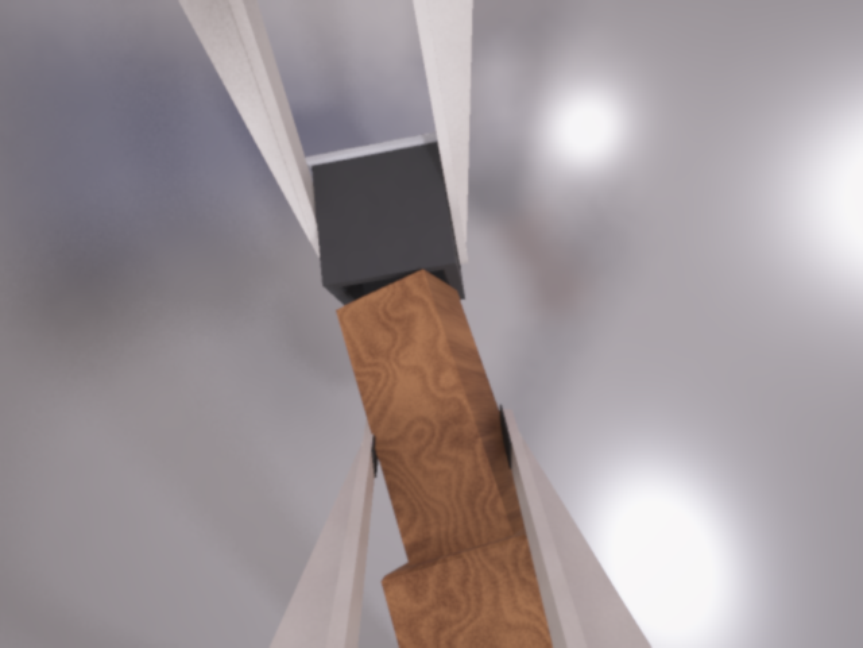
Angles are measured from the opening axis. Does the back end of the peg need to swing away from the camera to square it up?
Yes
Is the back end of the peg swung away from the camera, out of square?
No
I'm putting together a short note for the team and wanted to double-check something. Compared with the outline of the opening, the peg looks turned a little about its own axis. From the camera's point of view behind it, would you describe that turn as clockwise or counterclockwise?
Counterclockwise
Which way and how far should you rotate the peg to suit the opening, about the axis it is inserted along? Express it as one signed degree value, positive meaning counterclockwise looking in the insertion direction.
-14°
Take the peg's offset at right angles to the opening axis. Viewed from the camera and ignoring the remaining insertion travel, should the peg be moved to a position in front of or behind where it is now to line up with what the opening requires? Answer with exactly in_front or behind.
behind
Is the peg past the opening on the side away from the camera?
No
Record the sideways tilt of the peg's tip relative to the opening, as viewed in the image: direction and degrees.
Left, 10°
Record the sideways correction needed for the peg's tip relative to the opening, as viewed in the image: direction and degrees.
Right, 10°
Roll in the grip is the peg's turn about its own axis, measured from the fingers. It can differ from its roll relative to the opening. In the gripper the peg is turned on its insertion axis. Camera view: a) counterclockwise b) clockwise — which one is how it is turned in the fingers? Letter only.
a
